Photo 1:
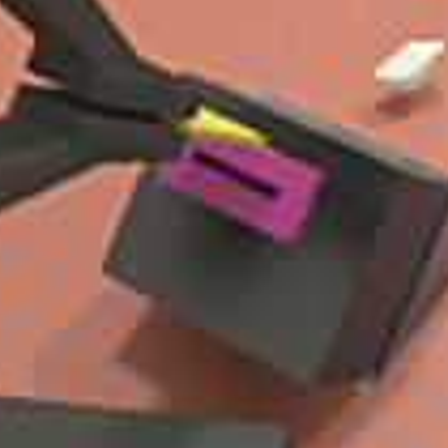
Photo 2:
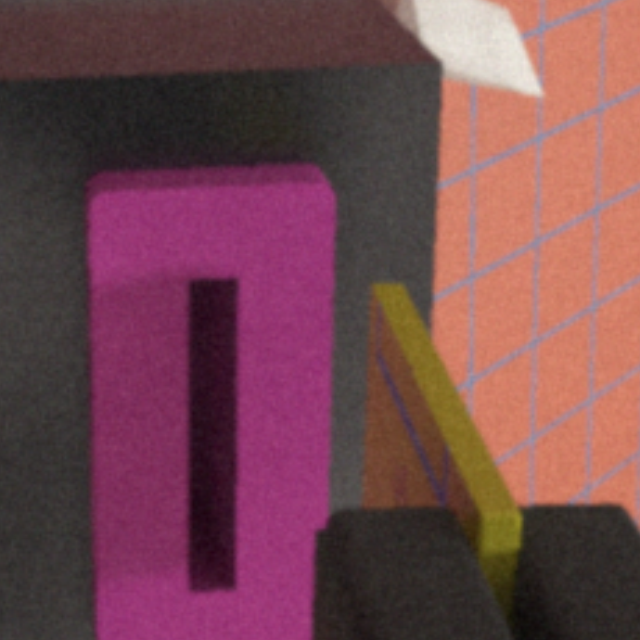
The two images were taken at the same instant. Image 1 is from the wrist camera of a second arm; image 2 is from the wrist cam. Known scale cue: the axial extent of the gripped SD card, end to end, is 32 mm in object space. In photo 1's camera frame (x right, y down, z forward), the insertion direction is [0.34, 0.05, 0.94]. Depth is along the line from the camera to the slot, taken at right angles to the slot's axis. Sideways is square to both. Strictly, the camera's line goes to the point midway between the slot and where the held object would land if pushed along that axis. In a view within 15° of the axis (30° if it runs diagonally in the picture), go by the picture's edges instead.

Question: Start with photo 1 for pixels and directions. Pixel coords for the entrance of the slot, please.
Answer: (234, 174)

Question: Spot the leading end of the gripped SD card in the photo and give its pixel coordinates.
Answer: (224, 124)

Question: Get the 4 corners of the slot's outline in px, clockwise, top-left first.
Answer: (195, 147), (281, 188), (275, 203), (189, 161)

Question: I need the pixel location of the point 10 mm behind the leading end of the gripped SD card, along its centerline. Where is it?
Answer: (203, 120)

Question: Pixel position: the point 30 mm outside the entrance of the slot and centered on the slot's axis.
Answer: (170, 160)

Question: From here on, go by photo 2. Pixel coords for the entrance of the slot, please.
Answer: (212, 439)

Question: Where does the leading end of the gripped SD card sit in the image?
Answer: (379, 442)

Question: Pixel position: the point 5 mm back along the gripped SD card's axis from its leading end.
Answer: (392, 476)

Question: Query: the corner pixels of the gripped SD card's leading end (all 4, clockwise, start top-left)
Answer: (370, 283), (401, 282), (387, 593), (357, 594)

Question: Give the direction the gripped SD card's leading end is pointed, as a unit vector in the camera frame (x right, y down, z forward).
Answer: [-0.02, -0.31, 0.95]

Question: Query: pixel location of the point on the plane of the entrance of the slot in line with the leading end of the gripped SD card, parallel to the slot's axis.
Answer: (353, 393)

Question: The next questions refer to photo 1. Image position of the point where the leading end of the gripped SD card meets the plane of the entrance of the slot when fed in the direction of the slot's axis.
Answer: (240, 128)

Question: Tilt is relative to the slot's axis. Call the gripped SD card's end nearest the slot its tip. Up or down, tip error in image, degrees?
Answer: Up 3°

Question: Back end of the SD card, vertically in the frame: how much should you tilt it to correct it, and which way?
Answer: 3°, up

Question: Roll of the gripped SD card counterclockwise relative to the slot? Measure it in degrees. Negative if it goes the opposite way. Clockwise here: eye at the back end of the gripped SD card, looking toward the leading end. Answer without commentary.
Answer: -1

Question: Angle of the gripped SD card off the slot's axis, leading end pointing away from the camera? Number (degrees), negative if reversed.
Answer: 0
